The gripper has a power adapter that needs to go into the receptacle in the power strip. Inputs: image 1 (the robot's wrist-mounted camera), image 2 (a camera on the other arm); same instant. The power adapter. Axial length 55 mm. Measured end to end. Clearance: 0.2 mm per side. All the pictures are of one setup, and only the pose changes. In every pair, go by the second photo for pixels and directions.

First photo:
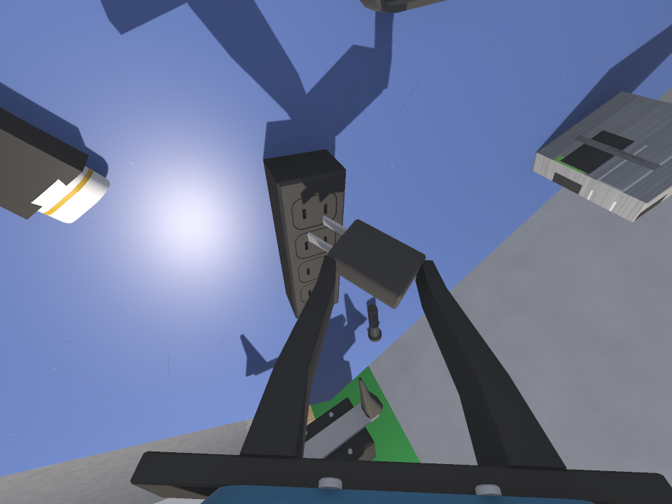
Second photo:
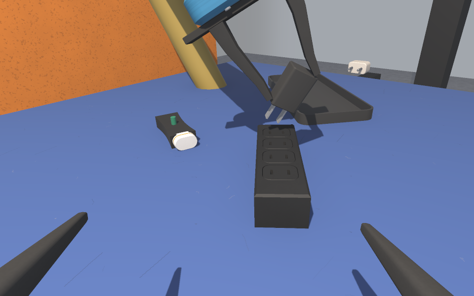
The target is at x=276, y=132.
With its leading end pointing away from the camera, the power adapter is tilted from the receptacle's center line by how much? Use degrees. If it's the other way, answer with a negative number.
5
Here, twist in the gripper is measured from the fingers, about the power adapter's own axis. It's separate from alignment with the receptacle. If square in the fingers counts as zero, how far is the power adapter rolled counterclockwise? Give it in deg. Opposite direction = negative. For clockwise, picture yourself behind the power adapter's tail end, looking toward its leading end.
4

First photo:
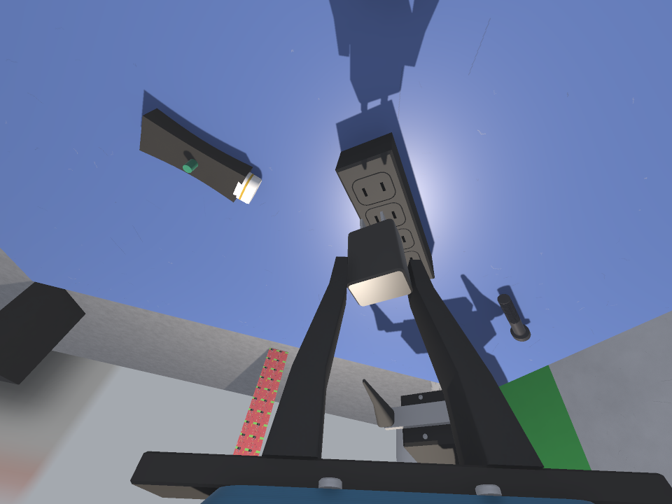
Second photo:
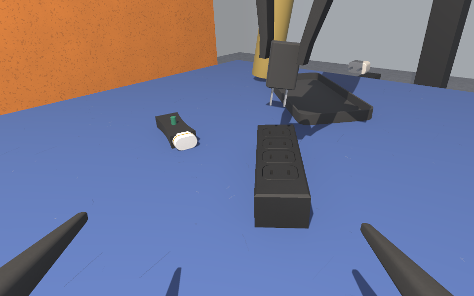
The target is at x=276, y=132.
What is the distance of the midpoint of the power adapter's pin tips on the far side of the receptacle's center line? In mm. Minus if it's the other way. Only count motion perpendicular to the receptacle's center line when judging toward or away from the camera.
-2.5
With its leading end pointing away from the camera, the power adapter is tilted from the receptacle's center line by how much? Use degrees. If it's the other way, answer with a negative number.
-3
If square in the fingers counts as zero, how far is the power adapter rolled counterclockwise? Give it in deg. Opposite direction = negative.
27

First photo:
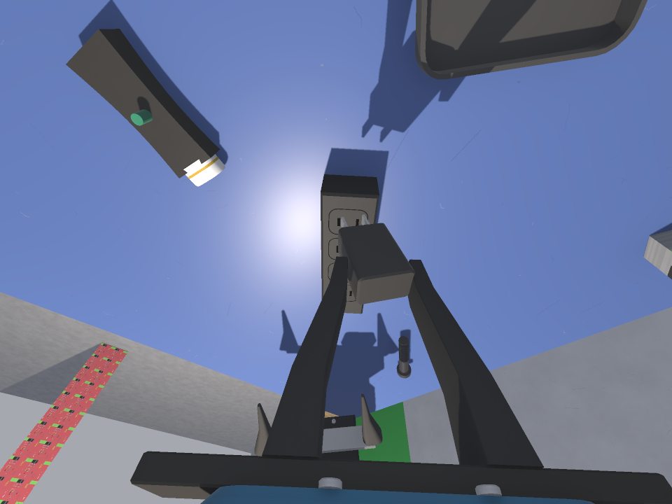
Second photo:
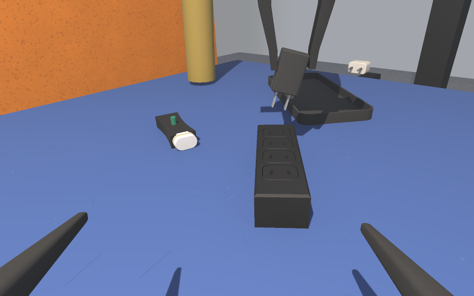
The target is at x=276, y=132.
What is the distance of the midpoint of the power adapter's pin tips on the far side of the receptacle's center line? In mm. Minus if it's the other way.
15.5
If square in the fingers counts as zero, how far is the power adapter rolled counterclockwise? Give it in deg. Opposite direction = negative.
0

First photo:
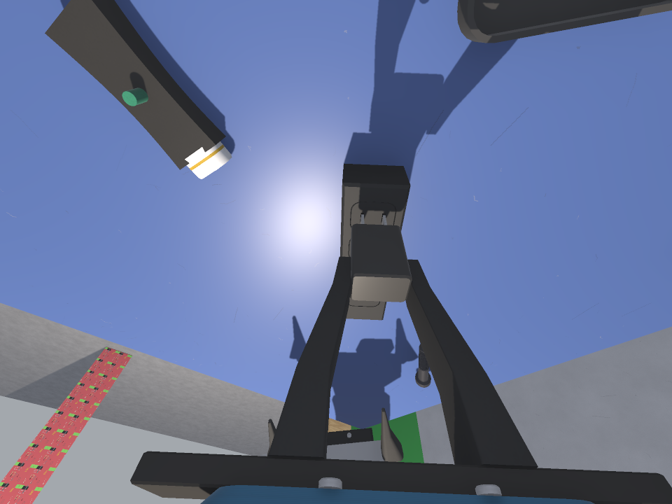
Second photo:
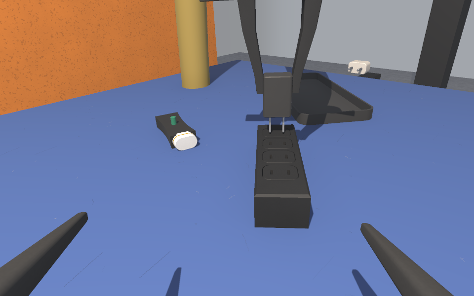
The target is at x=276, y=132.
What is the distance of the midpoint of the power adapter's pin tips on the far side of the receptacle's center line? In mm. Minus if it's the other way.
0.0
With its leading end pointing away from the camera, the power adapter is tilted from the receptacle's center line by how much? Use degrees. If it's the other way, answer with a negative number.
0
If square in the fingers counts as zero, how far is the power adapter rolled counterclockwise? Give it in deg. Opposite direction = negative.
0

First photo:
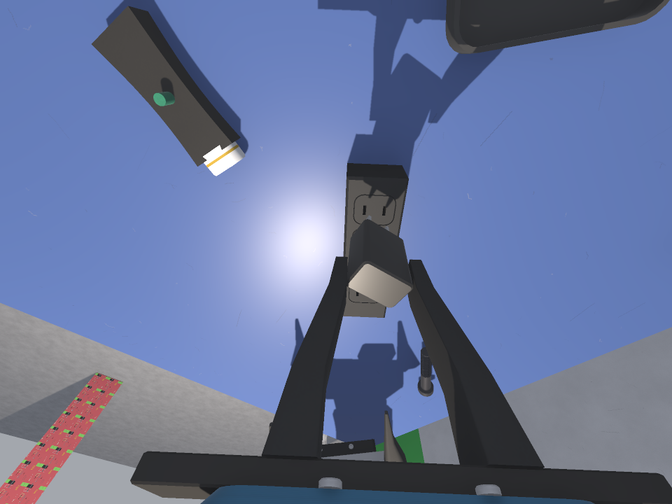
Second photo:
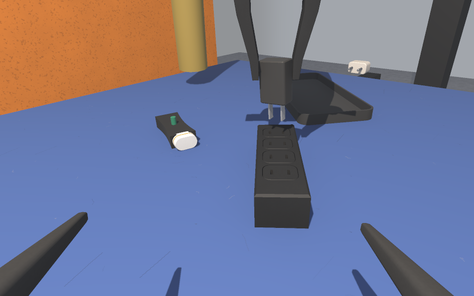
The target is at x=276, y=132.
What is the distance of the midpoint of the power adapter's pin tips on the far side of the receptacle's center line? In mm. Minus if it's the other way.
-2.2
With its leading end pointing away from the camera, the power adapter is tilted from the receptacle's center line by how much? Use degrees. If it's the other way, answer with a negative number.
0
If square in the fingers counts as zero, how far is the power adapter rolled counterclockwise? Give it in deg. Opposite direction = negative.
-30
